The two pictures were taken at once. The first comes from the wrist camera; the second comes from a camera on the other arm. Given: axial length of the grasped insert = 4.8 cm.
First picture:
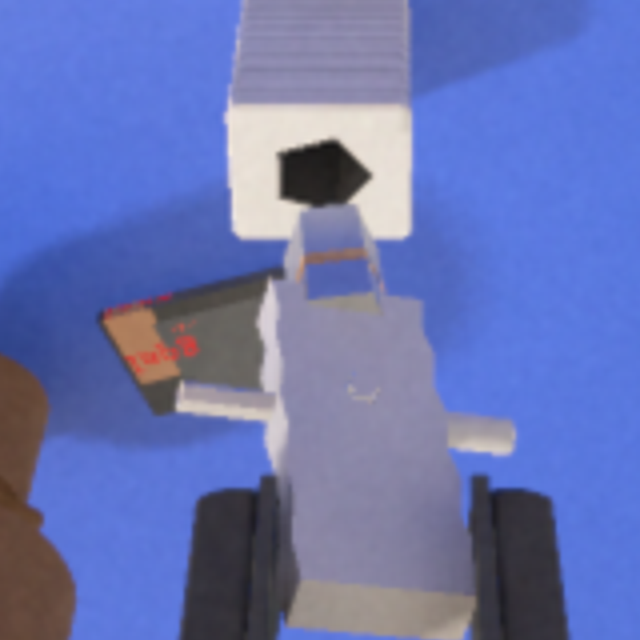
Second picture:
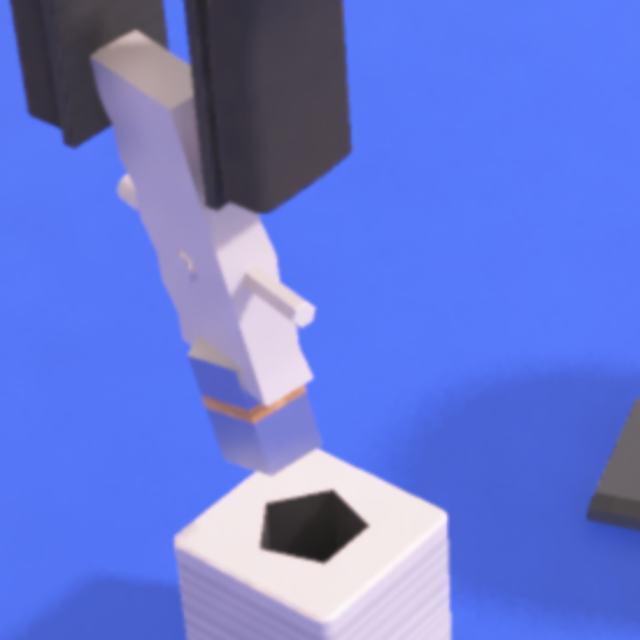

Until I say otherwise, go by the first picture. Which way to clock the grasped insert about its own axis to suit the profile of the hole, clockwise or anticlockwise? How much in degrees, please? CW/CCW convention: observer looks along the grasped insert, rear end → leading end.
16° anticlockwise
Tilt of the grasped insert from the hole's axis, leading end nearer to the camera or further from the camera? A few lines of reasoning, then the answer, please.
If it were straight, the grasped insert would be seen about 46° from end-on
It's seen about 39° from end-on
Its rear end leans 46 - 39 = 7° nearer to the camera, so its leading end points further from the camera
So: Further
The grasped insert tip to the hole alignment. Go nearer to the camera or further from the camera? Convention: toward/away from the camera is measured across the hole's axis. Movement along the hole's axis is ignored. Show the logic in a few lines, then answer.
The first picture: leading end at (329, 238), hole at (320, 175)
The second picture: leading end at (274, 443), hole at (310, 525)
Let g be the gap along the axis, d the offset away from the first picture's camera, and s the offset to the right in the first picture
s ≈ 1.4 mm
In the first picture it looks 6.9 mm out along the axis: 0.69 g + 0.72 d = 6.9
In the second picture it looks -3.1 mm across the axis (right is positive): 0.72 d - 0.69 s = -3.1
Solving: g = 13.1 mm, d = -3.0 mm
So: Further
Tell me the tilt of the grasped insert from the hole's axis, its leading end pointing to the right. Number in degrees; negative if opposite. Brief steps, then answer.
Leading end at (329, 238)
30 mm back along its center line: (358, 443)
If it were straight, that would be at (320, 471)
The difference has a component of 36.6 px to the right
At about 10.26 px/mm, that's 36.6 / 10.26 = 3.6 mm
Its rear end leans asin(3.6 / 30) = 7° that way, so its leading end points to the left
So: -7
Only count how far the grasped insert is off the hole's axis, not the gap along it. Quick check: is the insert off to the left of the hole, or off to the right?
It's off to the right.
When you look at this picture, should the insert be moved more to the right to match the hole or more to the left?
left
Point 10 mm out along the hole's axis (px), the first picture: (318, 235)
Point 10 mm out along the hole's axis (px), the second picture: (304, 457)
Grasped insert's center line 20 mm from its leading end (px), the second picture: (227, 298)
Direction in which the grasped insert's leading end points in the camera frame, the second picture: [0.20, 0.74, 0.65]
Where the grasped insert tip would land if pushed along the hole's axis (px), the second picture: (283, 534)
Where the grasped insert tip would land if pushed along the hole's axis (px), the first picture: (332, 158)
